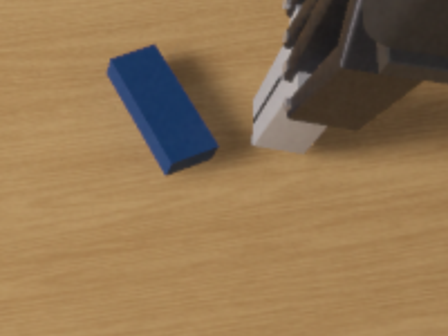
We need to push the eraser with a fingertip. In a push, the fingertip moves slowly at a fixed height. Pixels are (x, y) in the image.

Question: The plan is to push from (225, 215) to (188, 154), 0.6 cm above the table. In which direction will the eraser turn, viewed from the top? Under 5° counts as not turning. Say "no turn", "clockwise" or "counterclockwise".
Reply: no turn

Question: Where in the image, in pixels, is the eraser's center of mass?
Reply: (160, 108)
